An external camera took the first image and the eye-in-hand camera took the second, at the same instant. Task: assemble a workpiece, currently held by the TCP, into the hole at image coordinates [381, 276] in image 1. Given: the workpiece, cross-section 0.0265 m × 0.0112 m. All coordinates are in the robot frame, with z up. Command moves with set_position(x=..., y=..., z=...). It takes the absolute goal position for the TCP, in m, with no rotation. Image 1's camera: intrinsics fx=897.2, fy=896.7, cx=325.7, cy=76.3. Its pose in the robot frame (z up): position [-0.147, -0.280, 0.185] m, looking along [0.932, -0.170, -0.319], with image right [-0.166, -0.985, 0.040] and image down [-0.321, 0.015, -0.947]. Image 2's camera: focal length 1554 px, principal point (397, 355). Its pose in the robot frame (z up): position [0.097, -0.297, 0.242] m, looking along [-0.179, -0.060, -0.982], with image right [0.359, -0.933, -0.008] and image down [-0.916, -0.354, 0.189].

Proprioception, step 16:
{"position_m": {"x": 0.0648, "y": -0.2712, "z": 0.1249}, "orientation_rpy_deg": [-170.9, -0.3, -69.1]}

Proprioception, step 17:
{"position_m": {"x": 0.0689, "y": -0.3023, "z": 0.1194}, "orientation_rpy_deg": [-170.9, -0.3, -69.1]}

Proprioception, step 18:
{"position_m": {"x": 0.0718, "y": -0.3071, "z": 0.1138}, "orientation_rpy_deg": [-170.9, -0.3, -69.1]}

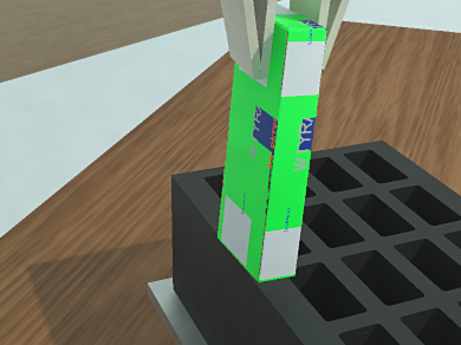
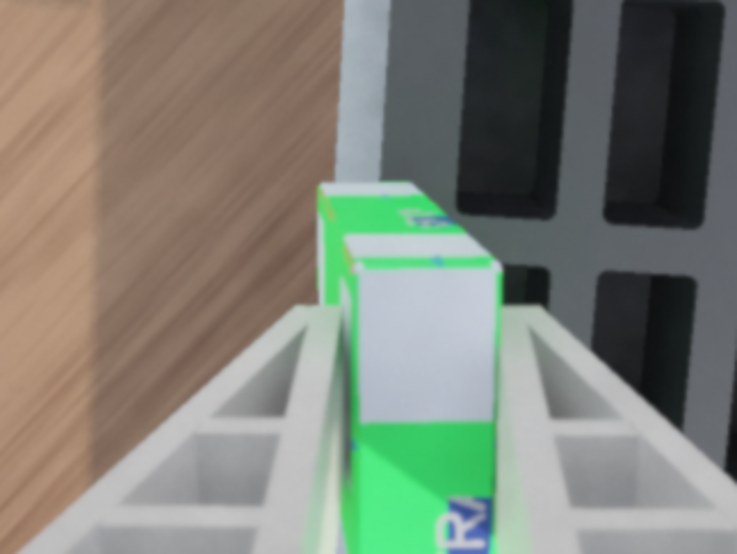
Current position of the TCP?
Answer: {"x": 0.0718, "y": -0.3071, "z": 0.1138}
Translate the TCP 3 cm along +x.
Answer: set_position(x=0.1018, y=-0.3071, z=0.1138)
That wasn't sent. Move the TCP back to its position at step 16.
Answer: set_position(x=0.0648, y=-0.2712, z=0.1249)
